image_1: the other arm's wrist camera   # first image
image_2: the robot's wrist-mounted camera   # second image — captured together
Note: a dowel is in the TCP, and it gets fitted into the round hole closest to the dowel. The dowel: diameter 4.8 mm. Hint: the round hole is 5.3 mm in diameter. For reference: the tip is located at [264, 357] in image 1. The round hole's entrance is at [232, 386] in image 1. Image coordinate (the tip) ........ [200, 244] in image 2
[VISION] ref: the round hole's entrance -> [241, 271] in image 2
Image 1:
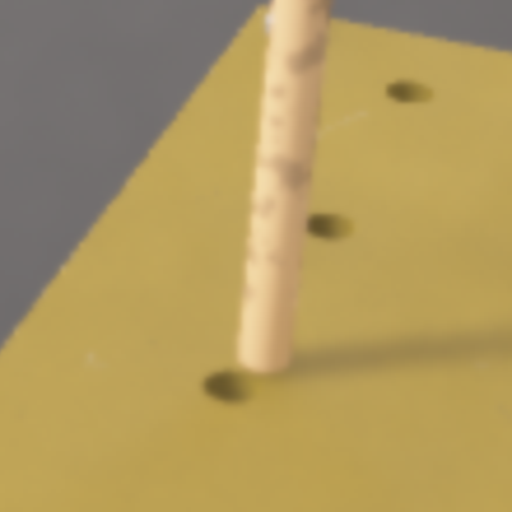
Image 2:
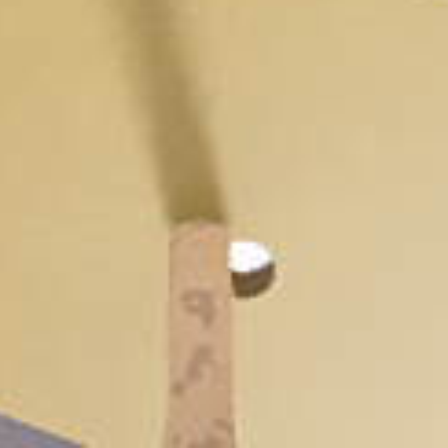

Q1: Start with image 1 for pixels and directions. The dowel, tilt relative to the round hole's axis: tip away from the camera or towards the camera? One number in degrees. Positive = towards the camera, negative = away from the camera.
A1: -2.3
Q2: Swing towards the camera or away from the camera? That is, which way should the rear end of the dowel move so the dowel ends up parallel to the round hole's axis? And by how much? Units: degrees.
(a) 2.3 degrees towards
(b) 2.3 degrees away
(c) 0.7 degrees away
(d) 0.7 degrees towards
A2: b
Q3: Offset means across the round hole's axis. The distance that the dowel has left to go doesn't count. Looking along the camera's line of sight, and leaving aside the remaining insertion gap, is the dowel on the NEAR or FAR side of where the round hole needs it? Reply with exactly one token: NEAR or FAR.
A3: FAR
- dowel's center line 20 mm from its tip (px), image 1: [285, 159]
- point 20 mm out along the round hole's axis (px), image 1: [251, 184]
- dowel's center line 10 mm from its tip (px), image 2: [200, 341]
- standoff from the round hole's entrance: 1.1 mm
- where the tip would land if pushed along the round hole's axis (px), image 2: [200, 235]
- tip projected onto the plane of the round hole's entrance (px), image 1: [263, 367]
